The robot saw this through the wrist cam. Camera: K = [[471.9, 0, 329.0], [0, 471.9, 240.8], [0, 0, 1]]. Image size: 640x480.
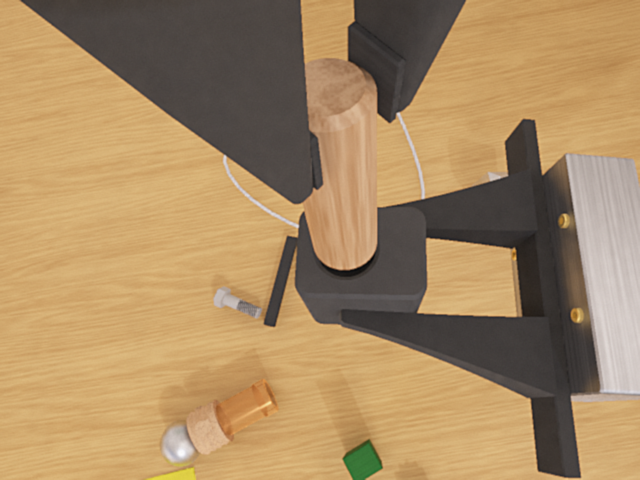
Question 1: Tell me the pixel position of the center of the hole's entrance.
(346, 247)

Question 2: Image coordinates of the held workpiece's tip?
(345, 243)

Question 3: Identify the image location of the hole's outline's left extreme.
(316, 252)

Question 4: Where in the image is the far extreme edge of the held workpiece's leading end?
(341, 222)

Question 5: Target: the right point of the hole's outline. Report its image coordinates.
(375, 242)

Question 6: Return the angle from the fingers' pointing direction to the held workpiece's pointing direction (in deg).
11

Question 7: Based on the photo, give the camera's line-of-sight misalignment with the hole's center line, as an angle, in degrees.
20

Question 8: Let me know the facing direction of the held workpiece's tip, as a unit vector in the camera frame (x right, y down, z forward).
[0.09, 0.48, 0.88]

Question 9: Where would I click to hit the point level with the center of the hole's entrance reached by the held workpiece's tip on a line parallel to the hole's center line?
(347, 255)

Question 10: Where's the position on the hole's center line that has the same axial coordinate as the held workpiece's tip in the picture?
(344, 235)

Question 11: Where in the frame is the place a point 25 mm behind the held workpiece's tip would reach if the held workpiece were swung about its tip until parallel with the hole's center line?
(340, 210)

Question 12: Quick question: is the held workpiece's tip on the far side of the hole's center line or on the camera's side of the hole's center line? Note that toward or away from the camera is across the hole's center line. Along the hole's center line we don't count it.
Camera's side

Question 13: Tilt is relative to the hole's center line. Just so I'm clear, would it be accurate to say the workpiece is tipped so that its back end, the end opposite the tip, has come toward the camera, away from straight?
No

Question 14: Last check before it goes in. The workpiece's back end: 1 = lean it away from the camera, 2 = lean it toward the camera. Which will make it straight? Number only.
2
